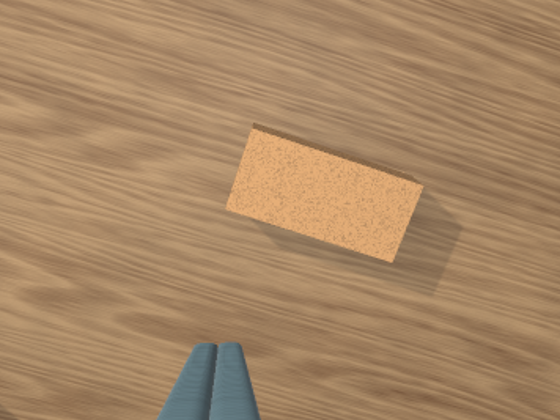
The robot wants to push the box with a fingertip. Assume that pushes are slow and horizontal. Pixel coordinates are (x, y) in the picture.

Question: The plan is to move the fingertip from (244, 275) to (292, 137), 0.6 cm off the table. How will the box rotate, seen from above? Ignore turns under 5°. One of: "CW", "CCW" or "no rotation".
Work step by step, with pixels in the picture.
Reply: In the picture, it goes mostly up.
The center of mass is at (321, 191).
The push's line passes left of the center of mass.
Pushing up, left of the center of mass, turns it clockwise.
Answer: CW
